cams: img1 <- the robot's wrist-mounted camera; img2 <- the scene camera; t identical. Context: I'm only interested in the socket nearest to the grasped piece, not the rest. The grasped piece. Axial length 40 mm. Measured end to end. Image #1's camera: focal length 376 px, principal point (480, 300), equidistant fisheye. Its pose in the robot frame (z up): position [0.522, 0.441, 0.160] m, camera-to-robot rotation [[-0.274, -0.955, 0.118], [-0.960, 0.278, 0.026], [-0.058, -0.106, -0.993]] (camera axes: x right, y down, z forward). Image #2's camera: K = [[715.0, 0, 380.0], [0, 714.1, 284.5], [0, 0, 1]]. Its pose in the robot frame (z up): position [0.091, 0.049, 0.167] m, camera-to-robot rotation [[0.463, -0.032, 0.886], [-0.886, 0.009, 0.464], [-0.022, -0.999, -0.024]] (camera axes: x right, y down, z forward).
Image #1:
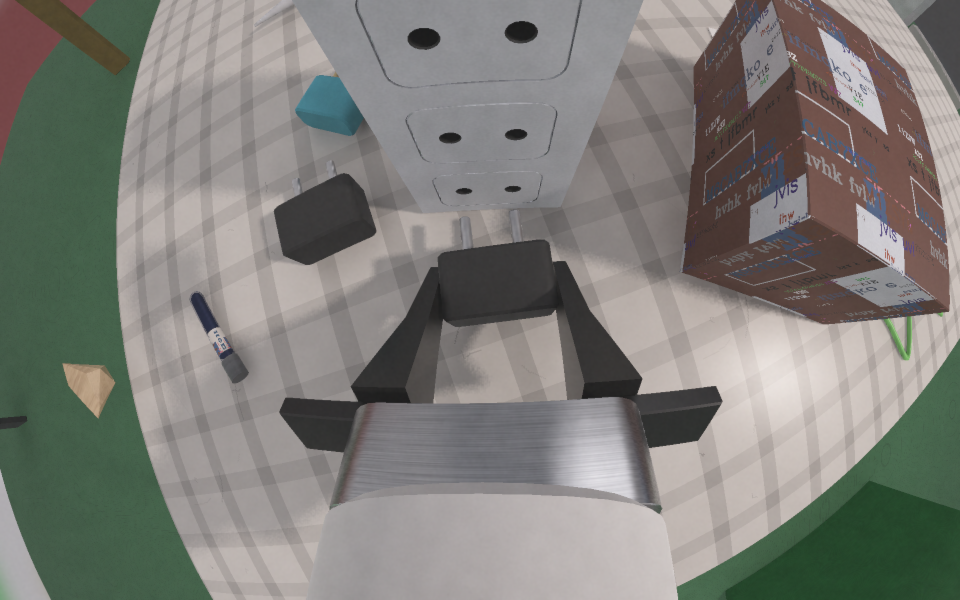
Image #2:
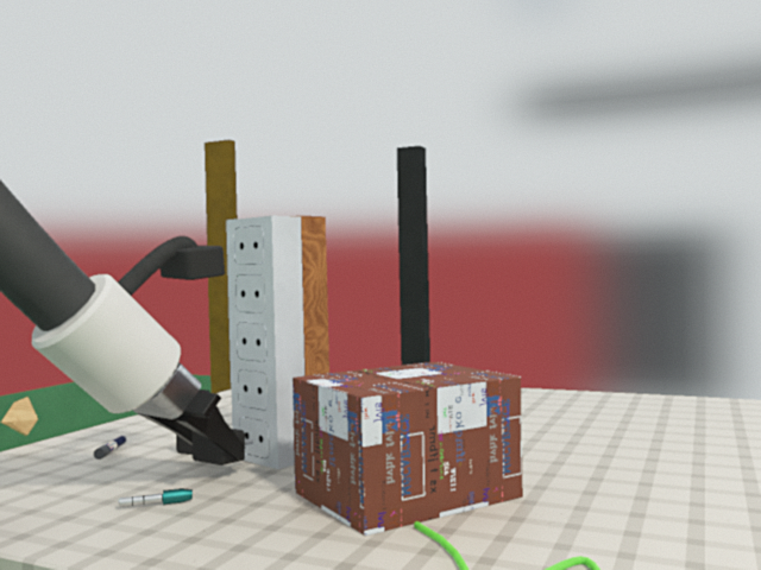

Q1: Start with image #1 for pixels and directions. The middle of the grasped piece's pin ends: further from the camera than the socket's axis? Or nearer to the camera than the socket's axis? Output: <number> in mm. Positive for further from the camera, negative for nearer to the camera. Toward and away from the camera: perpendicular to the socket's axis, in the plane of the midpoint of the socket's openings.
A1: 0.5
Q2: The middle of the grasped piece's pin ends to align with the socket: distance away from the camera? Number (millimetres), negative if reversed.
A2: -0.5
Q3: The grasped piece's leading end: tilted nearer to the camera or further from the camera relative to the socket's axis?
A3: Further
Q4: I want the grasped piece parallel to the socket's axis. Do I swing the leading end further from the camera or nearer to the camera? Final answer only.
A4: Nearer
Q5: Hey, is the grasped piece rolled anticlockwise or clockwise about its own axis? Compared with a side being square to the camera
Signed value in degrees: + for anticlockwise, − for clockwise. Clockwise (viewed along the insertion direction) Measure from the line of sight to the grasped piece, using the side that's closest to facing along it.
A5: 1
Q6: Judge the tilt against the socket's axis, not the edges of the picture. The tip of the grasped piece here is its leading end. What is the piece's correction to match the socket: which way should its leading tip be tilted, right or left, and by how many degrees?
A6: Right, 5 degrees
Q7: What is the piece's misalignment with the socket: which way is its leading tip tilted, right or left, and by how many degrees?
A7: Left, 5 degrees
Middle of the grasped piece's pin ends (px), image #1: (489, 214)
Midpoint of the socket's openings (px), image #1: (488, 190)
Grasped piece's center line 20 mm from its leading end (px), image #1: (495, 264)
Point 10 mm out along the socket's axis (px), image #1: (489, 214)
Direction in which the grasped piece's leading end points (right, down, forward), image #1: [-0.11, -0.98, 0.17]
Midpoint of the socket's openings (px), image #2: (253, 437)
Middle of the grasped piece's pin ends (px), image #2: (244, 440)
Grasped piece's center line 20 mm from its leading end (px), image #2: (226, 443)
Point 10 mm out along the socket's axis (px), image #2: (244, 439)
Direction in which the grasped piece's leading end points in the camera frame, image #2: [0.60, 0.02, 0.80]
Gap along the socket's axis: 10.0 mm
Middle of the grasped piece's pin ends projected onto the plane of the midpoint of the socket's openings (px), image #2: (253, 437)
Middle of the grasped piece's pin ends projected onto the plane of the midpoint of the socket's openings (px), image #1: (488, 190)
